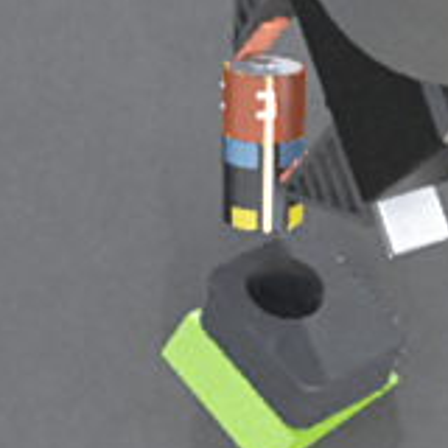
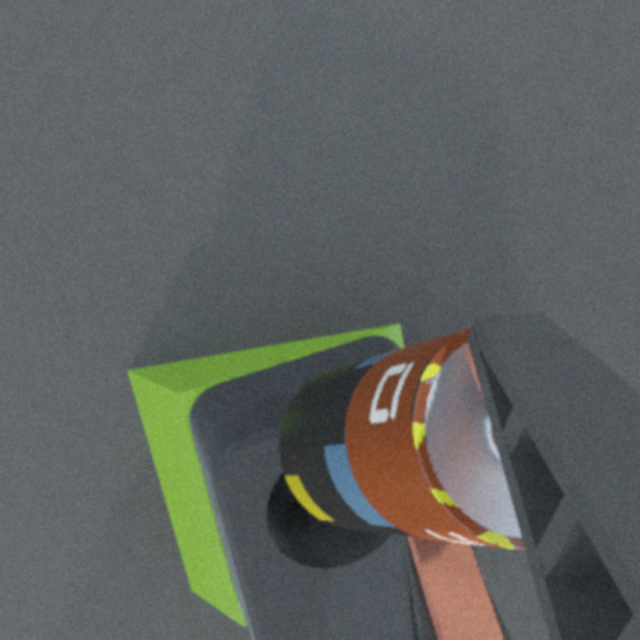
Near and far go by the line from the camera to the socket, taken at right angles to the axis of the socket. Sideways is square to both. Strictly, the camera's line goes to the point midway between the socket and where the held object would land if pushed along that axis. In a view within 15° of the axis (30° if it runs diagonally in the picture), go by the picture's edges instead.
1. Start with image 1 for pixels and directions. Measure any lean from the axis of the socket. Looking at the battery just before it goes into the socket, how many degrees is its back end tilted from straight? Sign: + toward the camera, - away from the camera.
-28°
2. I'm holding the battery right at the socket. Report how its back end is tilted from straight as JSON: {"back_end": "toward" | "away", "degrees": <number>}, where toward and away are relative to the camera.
{"back_end": "away", "degrees": 28}
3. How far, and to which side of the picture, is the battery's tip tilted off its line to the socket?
15° to the right
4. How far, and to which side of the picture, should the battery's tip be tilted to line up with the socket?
15° to the left
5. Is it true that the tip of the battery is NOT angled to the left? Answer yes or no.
yes
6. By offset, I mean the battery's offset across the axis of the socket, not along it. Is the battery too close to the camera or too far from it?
Too far
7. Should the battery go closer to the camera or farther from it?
Closer
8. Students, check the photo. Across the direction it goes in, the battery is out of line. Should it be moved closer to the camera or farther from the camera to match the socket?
Closer
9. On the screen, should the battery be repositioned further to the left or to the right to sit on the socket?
It should be repositioned further to the right.
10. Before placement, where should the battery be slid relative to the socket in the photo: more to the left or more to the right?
It should be slid more to the right.
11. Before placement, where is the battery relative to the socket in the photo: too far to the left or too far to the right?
It's too far to the left.
